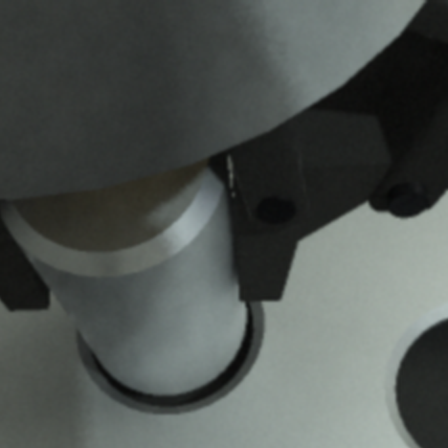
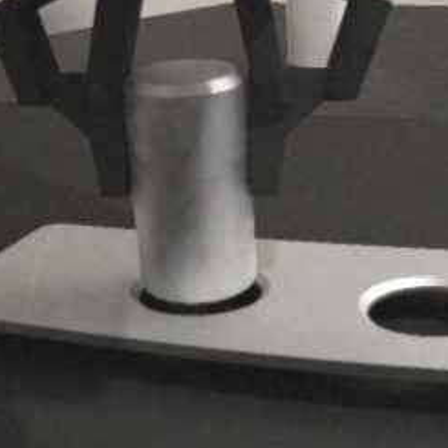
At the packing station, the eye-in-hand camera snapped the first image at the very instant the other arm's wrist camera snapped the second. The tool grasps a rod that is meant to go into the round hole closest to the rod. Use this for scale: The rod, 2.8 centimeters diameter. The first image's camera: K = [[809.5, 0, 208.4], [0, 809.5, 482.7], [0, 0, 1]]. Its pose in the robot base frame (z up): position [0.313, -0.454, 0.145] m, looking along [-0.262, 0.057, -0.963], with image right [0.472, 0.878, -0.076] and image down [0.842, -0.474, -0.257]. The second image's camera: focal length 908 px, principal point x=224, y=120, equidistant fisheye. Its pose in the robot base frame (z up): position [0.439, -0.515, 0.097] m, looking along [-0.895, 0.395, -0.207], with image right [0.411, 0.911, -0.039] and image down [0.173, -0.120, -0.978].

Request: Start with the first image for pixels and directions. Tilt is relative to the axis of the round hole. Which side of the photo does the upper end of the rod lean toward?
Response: The left.
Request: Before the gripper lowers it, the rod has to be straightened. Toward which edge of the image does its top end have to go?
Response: Right
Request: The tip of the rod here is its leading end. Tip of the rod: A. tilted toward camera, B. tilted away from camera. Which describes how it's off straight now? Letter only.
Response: B
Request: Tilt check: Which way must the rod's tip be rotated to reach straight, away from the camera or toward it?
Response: The tip must be rotated 5° toward the camera.
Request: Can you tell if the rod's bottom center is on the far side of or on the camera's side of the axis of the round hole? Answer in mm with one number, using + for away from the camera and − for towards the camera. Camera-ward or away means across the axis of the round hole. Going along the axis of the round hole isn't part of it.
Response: -0.1
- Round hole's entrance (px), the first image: x=169, y=325
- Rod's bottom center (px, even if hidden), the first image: x=168, y=322
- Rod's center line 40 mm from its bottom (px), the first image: x=126, y=211
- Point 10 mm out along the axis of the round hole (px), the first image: x=162, y=298
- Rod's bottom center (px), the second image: x=199, y=282
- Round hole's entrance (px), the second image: x=200, y=287
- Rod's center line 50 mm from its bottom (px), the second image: x=184, y=84
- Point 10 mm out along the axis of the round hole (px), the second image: x=198, y=249
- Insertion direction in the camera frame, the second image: [0.04, 0.98, 0.21]
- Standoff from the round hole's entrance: 1.2 mm
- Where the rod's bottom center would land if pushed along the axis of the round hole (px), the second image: x=199, y=287
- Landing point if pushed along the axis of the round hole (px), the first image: x=169, y=325
